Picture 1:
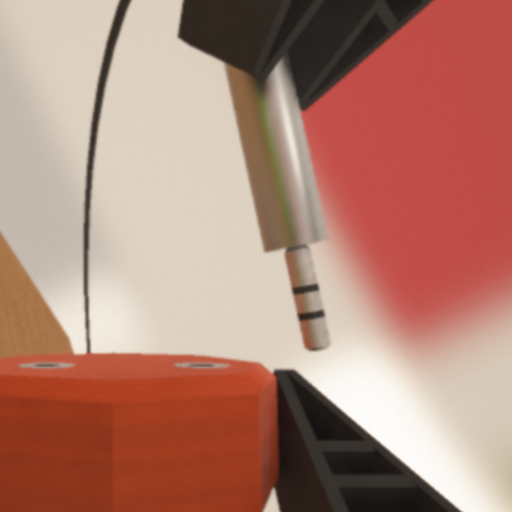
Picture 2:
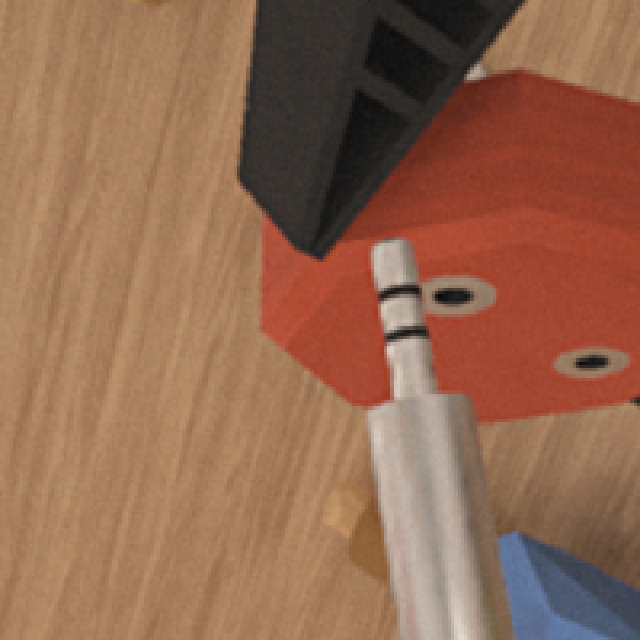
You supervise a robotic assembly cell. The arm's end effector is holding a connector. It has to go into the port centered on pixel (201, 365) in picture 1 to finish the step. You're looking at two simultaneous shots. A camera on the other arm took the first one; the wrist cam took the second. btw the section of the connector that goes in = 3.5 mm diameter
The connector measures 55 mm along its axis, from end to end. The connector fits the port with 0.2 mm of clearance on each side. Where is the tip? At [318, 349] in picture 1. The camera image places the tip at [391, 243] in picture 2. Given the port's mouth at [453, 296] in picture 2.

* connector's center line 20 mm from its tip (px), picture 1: [286, 203]
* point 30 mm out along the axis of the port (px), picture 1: [198, 161]
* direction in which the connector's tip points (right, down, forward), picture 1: [0.19, 0.98, -0.08]
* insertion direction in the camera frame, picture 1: [0.00, 0.99, -0.11]
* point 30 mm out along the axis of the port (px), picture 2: [462, 614]
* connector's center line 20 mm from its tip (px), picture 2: [431, 483]
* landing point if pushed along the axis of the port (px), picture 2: [391, 214]
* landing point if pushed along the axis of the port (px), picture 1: [319, 369]

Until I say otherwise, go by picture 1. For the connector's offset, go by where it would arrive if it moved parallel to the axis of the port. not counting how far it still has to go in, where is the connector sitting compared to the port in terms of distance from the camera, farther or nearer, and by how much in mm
nearer, 3 mm

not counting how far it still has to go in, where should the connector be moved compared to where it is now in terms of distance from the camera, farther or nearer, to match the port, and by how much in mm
farther, 3 mm

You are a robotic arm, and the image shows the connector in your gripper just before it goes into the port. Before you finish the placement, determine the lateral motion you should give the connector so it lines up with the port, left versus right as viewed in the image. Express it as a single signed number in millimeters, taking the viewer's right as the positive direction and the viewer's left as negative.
-16 mm

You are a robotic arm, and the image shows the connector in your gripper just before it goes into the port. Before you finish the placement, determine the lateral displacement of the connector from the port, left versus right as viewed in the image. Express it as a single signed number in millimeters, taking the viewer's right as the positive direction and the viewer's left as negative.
+16 mm

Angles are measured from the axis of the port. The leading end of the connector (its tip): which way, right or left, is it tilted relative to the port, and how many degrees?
Right, 10°

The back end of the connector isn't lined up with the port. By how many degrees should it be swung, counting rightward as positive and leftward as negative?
+10°

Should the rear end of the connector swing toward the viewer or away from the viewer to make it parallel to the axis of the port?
away
